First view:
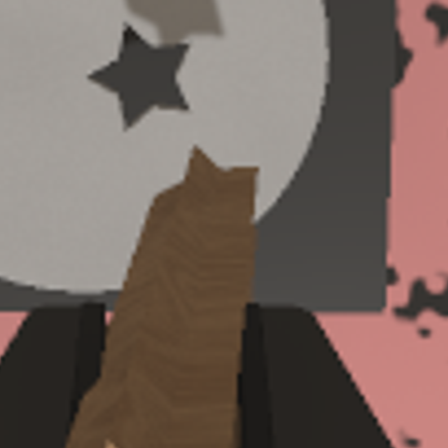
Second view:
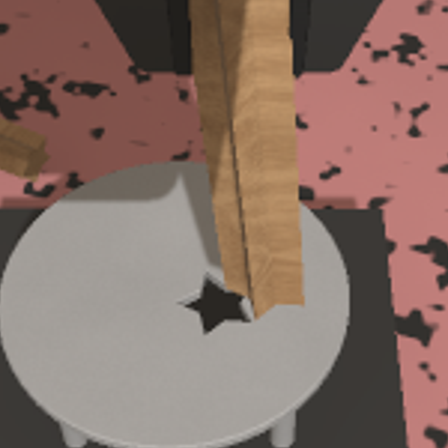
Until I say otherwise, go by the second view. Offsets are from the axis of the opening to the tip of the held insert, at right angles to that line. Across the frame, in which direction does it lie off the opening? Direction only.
right

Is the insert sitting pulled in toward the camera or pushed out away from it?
Pulled in toward the camera, 11 mm.

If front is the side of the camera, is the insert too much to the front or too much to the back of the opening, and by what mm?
Too much to the front, 11 mm.

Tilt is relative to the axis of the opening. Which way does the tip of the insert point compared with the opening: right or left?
Right

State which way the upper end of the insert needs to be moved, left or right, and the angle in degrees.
Right, 4 degrees

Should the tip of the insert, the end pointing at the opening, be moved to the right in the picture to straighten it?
No
